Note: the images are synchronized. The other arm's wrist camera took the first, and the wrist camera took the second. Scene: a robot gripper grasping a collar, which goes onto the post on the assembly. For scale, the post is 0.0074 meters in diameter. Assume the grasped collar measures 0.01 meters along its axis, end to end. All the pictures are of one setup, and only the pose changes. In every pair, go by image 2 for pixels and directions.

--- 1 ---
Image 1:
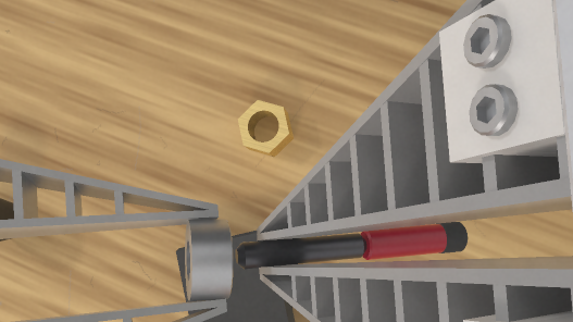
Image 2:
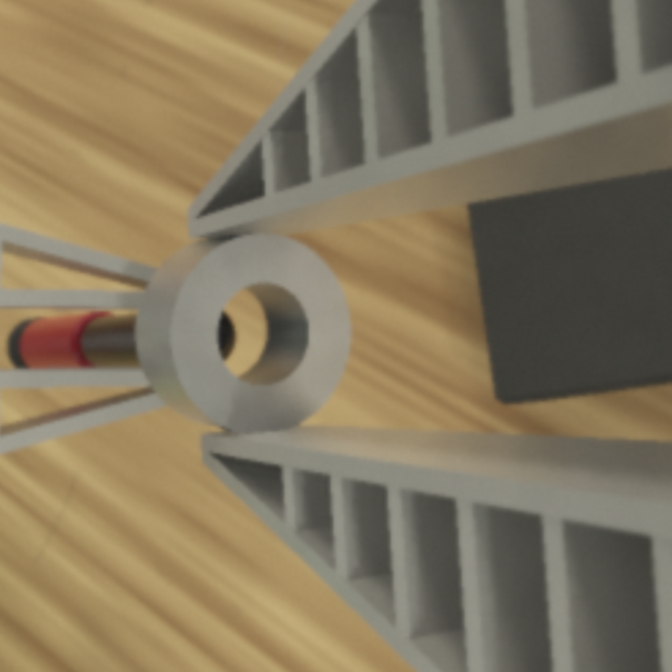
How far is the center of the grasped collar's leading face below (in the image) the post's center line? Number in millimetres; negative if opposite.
-0.5
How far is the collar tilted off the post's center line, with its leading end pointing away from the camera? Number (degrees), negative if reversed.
0
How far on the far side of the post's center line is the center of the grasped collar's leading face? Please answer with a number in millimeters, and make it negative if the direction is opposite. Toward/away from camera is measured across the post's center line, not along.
0.0
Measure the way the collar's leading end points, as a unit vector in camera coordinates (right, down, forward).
[-0.47, 0.01, 0.88]

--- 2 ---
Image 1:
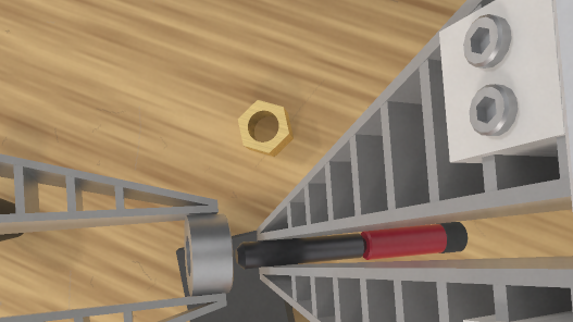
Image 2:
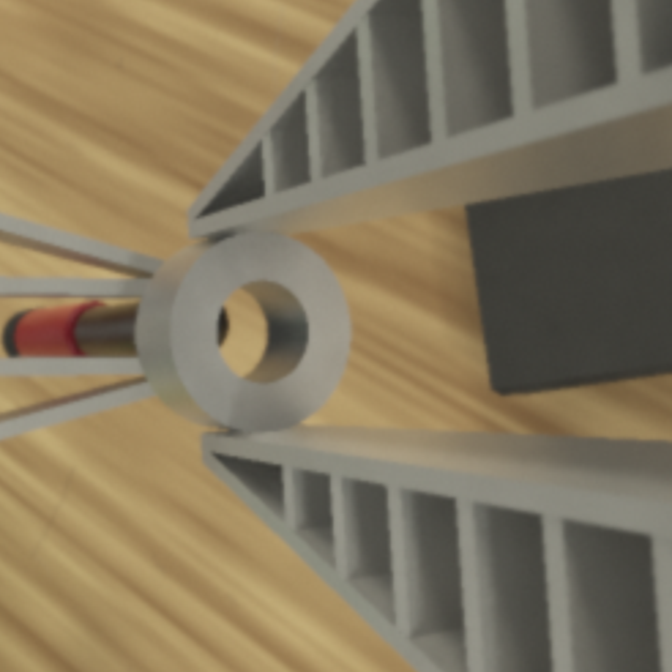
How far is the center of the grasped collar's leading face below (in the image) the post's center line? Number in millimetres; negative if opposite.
1.2
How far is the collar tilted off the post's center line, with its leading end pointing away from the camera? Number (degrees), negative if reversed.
0
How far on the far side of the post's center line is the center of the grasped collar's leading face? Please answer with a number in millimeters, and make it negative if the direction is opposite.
0.9
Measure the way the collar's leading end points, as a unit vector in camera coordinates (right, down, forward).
[-0.47, 0.05, 0.88]
